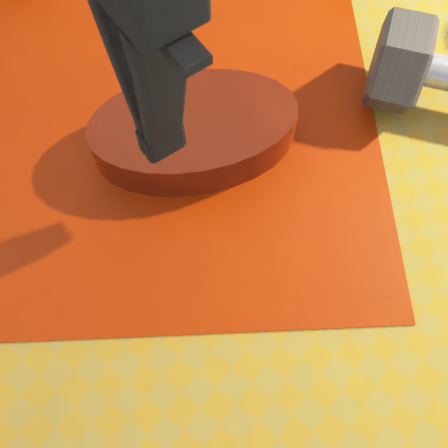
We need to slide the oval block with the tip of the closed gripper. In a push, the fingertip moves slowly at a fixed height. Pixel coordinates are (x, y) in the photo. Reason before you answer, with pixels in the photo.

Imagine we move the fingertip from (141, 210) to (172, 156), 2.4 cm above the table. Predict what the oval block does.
Center of mass: (194, 132)
Looking along the push, its line passes 0.2 cm left of the center of mass.
That leaves almost no lever to turn it.
Answer: It slides along with almost no turn.
